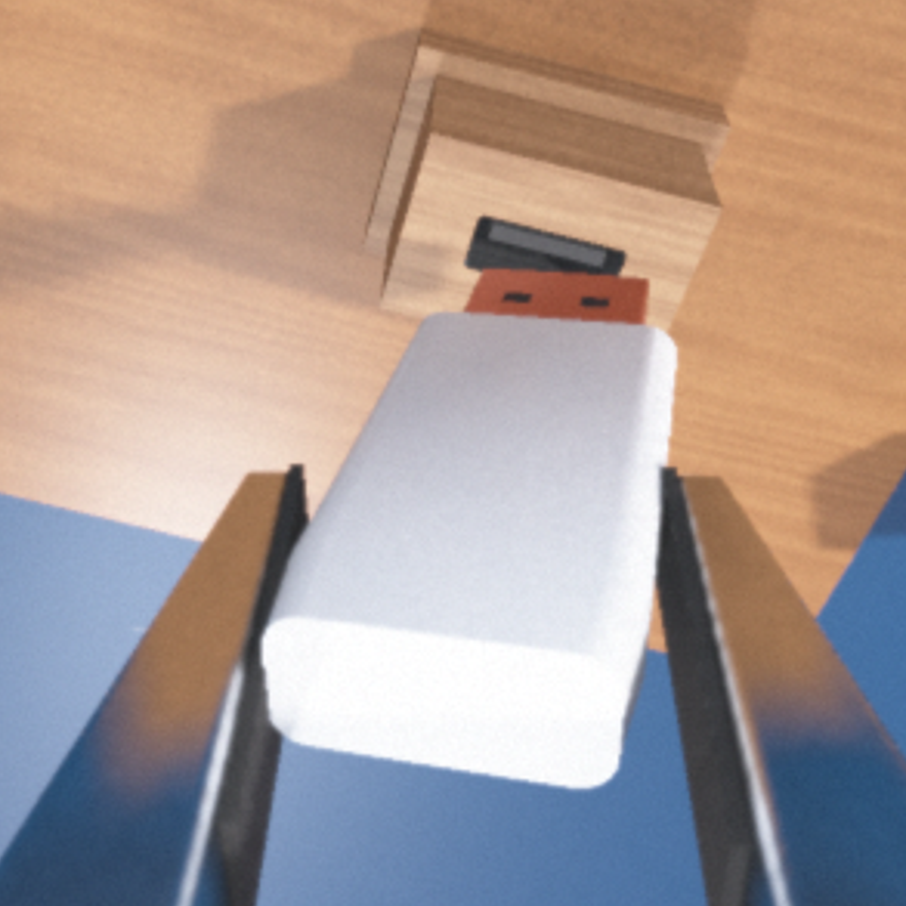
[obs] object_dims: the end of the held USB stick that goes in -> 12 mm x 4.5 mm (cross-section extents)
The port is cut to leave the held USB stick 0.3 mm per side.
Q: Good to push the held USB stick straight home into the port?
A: Not yet. Swing the held USB stick's rear end 9° right and 9° away from the camera, pivoting on its tip. Roll it 17° clockwise, as seen from its rear end. Move the held USB stick 1.1 mm left and 2.7 mm away from the camera. Then guide it straight in.

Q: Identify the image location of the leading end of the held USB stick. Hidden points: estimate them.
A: [563, 300]

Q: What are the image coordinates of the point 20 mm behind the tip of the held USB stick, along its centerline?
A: [525, 420]

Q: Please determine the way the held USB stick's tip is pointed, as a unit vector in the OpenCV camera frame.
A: [0.27, -0.42, 0.87]

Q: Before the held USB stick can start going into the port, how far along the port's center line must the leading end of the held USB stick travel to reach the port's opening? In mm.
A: 11.8 mm

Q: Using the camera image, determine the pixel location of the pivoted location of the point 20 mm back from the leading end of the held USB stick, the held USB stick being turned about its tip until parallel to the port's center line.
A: [580, 464]

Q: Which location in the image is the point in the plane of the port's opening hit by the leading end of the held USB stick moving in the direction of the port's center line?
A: [556, 228]
